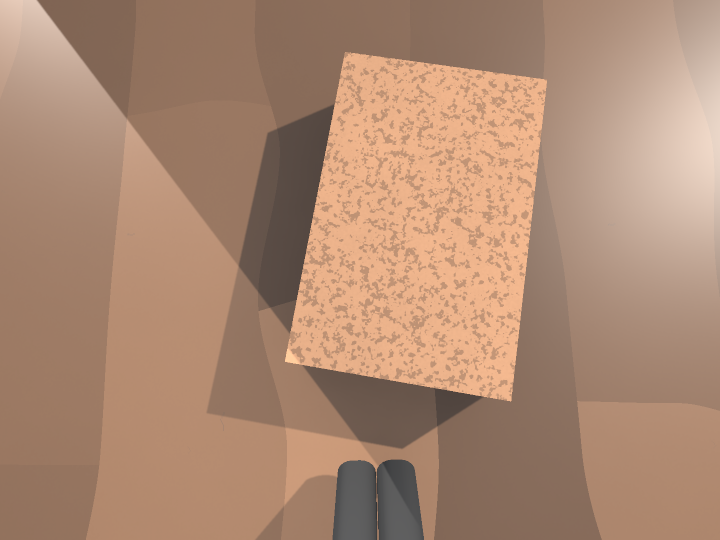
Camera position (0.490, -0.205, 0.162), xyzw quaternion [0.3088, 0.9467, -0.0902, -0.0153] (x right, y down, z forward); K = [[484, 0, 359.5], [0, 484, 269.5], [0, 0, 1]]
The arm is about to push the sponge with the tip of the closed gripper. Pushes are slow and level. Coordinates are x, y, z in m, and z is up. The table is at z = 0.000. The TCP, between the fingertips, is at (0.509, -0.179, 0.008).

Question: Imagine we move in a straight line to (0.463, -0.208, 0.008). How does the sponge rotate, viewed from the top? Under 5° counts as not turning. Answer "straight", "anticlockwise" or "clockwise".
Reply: anticlockwise

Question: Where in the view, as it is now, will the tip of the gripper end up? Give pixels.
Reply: (436, 302)

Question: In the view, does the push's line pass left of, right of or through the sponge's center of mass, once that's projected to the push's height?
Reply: Right of it

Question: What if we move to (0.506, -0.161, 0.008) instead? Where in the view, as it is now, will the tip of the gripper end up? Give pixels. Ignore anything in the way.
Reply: (418, 514)
